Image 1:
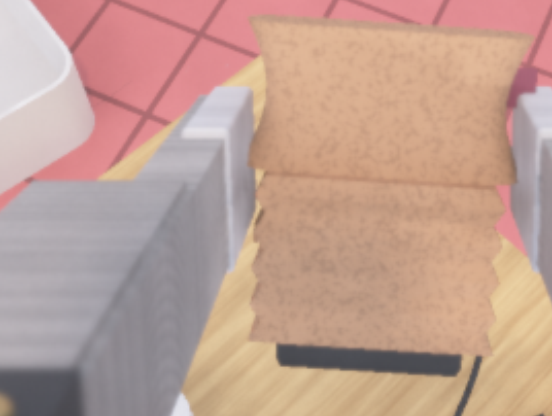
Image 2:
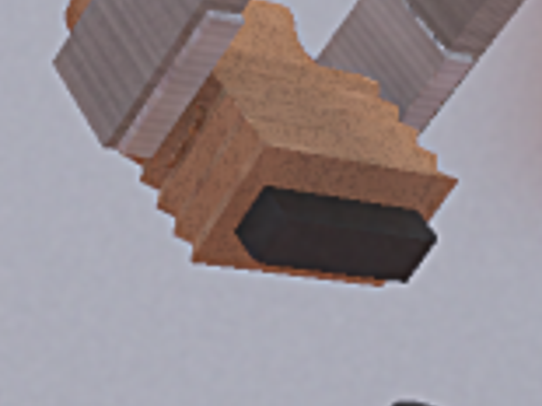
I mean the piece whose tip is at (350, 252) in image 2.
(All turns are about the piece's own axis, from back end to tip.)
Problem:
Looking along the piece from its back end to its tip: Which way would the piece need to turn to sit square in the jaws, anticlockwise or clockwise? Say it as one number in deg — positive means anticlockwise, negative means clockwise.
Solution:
0

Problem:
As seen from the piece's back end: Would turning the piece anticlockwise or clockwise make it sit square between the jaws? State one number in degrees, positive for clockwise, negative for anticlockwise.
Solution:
0

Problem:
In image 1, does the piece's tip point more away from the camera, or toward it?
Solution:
away
